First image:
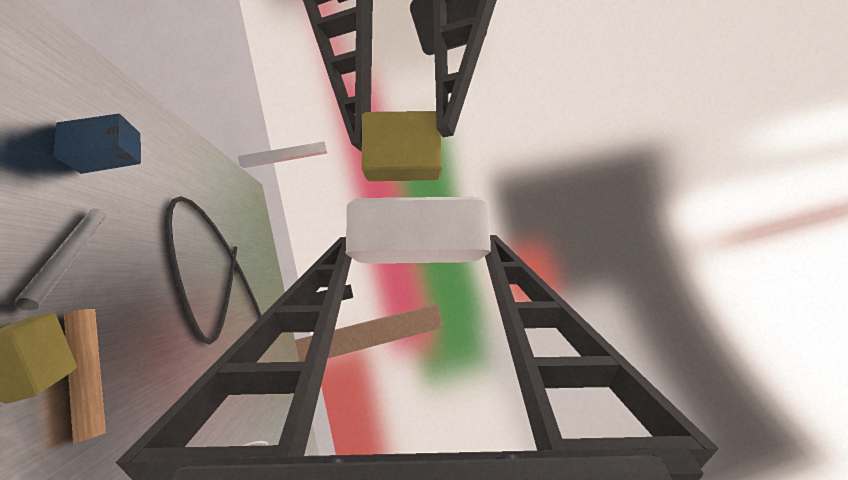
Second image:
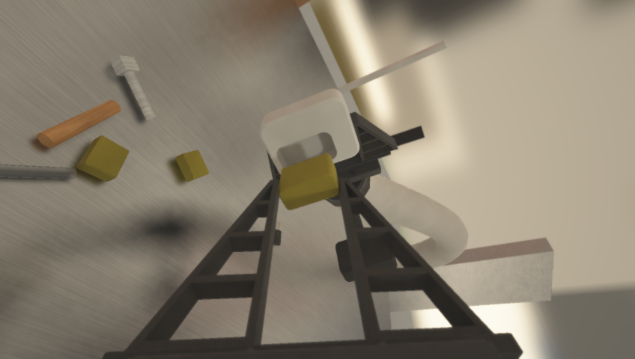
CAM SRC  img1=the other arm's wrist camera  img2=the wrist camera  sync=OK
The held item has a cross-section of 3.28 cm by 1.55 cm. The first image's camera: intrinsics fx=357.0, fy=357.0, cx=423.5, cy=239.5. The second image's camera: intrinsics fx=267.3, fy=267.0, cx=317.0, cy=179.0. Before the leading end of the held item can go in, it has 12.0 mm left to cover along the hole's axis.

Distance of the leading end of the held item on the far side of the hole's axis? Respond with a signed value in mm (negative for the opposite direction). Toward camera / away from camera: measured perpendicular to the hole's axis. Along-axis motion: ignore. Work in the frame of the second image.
6
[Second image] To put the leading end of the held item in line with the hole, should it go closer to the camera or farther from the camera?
closer
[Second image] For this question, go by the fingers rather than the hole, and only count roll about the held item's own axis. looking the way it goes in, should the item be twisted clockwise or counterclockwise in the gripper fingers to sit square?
clockwise
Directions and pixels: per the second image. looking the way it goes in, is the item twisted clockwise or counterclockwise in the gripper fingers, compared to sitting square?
counterclockwise
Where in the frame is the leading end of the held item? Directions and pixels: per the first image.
(402, 175)
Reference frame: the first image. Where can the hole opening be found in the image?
(405, 206)
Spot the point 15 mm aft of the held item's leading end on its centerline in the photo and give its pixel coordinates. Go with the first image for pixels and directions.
(401, 142)
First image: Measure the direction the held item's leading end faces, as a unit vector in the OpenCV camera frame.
[0.02, 0.98, -0.17]
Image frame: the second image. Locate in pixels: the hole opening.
(306, 153)
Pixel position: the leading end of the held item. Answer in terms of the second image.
(308, 170)
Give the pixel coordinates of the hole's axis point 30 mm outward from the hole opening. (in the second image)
(307, 178)
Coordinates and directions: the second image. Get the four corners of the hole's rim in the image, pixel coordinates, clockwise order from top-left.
(273, 150), (328, 129), (339, 157), (286, 175)
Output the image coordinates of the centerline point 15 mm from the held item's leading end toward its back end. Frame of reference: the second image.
(308, 183)
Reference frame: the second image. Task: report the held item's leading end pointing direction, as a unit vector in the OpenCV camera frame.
[-0.03, -0.55, 0.84]
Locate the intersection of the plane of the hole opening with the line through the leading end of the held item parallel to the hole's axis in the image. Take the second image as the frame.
(308, 161)
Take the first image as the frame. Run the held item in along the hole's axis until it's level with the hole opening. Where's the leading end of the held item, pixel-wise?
(402, 202)
